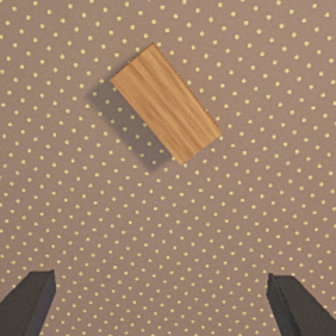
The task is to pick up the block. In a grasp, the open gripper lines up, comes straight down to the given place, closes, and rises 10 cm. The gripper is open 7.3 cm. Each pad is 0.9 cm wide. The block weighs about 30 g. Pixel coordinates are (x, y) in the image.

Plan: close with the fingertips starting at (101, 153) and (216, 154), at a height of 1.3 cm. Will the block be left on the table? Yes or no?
Yes
